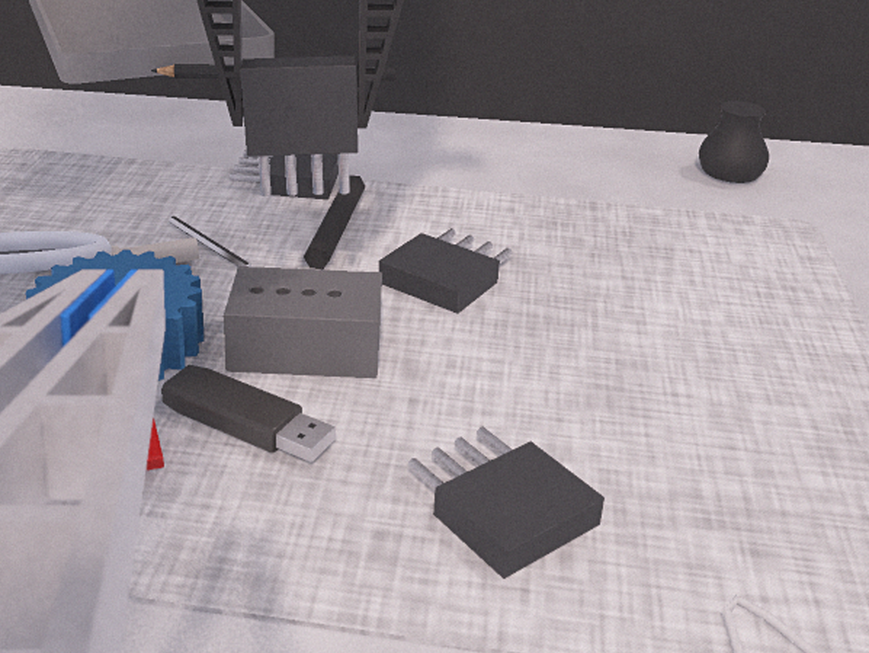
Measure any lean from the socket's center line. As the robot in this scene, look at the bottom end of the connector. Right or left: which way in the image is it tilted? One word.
right

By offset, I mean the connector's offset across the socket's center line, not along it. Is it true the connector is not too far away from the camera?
No

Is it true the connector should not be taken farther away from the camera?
Yes

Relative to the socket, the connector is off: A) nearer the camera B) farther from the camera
B

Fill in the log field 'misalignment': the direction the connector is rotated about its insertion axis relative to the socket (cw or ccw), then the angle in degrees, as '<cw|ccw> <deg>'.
ccw 4

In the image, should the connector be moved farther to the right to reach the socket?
No

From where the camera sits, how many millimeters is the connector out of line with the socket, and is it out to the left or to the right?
3 mm, to the right
